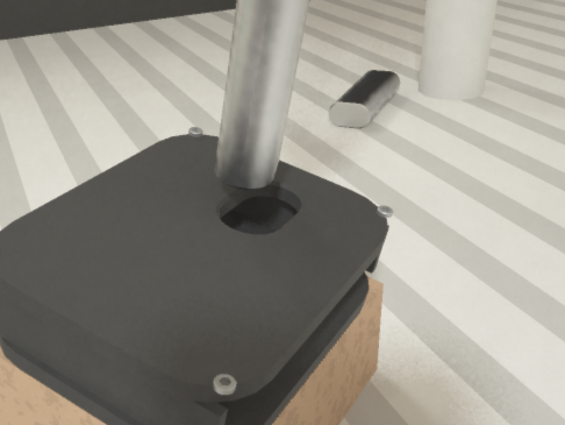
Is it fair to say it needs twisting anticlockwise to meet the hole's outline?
No
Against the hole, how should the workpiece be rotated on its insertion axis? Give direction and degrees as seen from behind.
Clockwise 21°
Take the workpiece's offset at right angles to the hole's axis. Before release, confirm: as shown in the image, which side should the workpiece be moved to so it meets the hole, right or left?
Right
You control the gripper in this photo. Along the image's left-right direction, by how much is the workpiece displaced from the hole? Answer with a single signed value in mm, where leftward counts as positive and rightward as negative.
+6 mm
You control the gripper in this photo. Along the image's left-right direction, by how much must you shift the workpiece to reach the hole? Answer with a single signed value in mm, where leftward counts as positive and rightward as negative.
-6 mm
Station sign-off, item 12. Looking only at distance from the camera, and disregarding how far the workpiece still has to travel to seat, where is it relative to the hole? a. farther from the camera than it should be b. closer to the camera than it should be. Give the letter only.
a
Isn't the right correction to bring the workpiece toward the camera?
Yes
